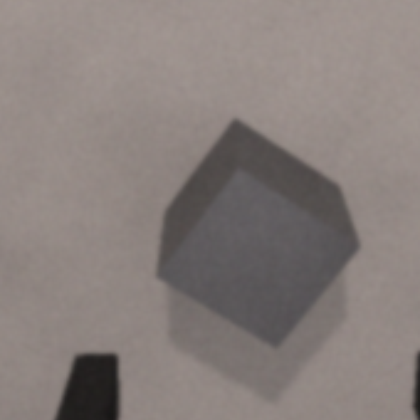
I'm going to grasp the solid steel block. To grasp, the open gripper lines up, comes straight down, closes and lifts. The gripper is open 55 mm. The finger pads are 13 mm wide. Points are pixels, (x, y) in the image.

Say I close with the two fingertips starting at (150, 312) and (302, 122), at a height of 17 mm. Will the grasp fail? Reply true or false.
false
